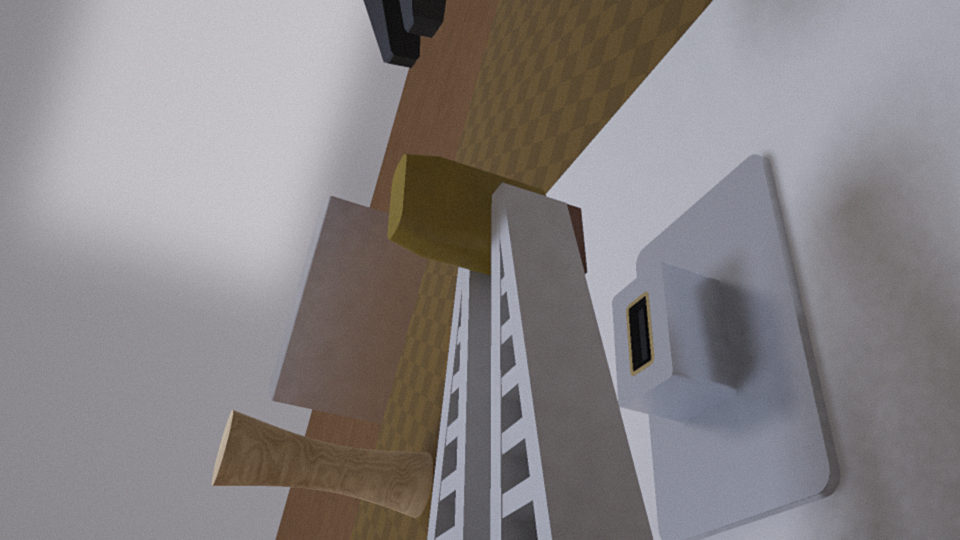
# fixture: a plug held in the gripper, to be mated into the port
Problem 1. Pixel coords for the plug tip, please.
(576, 248)

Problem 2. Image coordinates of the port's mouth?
(639, 333)

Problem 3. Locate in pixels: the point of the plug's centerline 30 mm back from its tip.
(424, 204)

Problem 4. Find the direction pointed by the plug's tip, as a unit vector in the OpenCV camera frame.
[0.91, 0.24, 0.35]

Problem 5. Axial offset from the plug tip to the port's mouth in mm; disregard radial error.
25 mm

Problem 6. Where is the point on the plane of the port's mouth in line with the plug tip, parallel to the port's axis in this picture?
(685, 283)

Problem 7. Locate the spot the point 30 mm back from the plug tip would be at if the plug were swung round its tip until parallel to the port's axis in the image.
(425, 199)

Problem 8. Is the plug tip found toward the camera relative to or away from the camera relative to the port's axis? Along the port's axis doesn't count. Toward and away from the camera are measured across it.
toward

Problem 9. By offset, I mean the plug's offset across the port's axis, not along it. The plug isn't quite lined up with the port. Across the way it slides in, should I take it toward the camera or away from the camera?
away

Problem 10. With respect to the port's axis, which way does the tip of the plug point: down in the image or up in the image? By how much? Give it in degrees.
up, 2°

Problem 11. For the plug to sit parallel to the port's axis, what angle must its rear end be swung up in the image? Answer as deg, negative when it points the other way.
2

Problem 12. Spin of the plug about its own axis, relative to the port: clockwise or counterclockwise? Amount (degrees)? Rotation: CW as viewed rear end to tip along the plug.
counterclockwise, 2°

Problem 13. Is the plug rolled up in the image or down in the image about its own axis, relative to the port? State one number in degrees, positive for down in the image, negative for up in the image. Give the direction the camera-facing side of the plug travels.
-2

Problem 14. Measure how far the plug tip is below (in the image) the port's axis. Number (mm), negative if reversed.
-12
